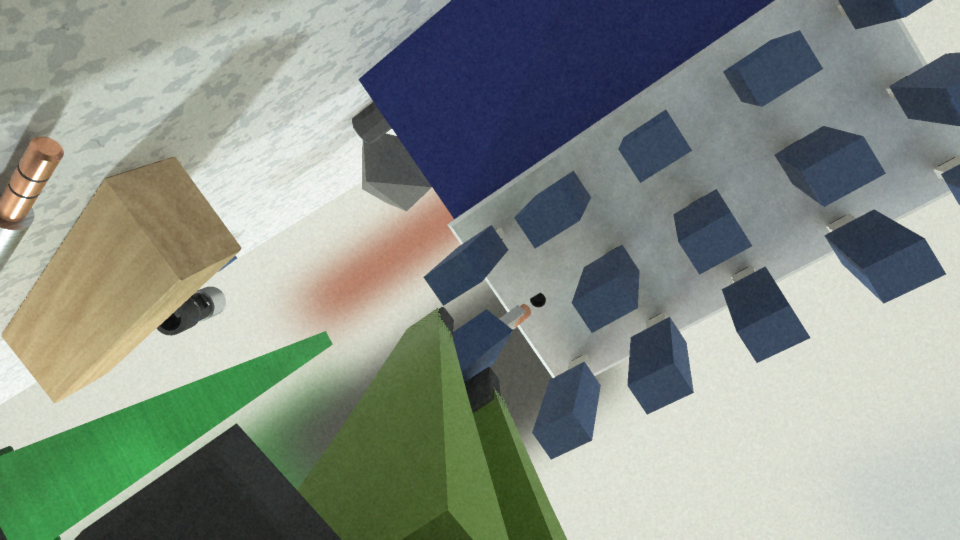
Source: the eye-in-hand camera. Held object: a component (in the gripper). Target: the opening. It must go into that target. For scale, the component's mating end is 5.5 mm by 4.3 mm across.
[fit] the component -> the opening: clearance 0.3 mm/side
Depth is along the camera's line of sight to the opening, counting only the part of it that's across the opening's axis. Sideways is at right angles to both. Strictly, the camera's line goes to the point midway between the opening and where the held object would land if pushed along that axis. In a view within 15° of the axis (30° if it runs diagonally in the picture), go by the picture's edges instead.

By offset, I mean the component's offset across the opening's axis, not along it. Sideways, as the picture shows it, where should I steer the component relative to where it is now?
Further right
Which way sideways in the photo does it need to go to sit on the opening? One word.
right
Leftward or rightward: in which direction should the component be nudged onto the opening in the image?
Rightward
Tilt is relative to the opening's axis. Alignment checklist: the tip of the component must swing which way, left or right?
left
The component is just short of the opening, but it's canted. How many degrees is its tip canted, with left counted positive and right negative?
-14°
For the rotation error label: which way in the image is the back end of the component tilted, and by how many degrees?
Left, 14°
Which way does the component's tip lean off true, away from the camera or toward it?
Toward
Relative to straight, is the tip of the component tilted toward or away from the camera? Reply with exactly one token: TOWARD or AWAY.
TOWARD
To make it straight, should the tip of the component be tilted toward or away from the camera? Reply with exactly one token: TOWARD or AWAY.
AWAY
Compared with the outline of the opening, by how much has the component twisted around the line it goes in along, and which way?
Anticlockwise, 26°.
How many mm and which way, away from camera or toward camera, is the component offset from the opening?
4.6 mm toward the camera.
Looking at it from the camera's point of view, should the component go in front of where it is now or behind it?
behind
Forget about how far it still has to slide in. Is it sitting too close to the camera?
Yes
